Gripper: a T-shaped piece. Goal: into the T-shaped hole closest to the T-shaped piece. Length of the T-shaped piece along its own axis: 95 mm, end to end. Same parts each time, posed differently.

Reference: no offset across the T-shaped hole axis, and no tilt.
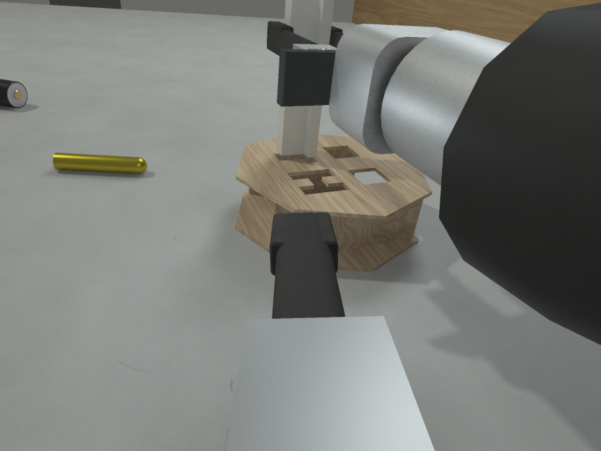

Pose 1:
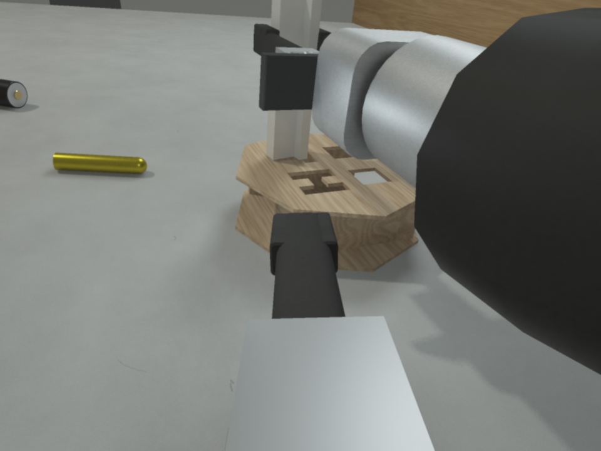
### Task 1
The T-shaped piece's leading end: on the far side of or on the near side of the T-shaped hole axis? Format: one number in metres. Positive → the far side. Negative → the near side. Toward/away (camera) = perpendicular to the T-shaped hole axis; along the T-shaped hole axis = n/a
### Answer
-0.003
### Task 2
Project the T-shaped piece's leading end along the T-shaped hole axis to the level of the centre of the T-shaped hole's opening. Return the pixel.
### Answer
[284, 156]

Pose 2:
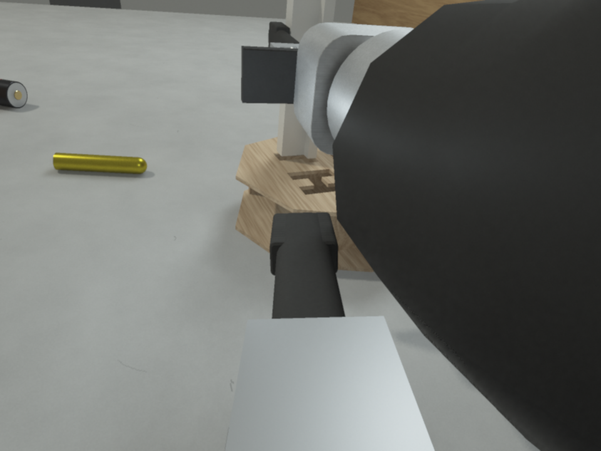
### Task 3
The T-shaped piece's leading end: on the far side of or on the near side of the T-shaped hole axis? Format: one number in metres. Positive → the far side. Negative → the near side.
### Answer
0.000
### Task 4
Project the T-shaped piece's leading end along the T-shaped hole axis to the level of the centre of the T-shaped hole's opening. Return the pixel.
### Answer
[294, 155]
